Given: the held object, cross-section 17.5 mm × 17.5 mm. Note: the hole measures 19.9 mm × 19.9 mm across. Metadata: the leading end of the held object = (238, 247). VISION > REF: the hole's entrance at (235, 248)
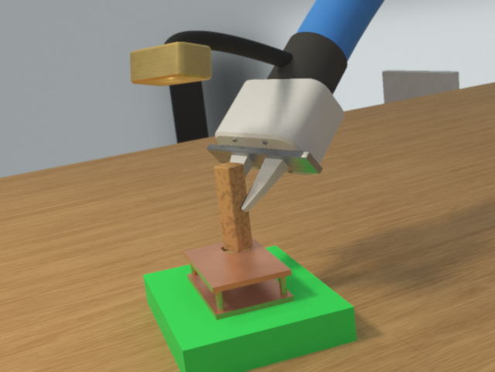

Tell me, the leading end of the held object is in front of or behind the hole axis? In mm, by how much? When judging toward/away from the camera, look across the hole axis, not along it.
Can't tell exactly from this view: probably between 3.0 mm in front and 8.0 mm behind. A closer look or another angle would help.
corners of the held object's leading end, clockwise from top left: (224, 249), (238, 242), (252, 246), (238, 252)
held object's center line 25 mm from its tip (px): (235, 217)
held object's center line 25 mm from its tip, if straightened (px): (235, 217)
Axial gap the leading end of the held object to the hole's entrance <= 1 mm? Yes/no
yes
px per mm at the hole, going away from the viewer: 0.4
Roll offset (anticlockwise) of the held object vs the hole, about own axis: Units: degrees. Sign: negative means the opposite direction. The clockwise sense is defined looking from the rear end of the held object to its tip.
27
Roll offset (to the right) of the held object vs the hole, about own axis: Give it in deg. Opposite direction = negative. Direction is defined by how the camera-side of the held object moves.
27
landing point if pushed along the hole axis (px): (238, 247)
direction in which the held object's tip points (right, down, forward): [0.11, 0.97, 0.22]
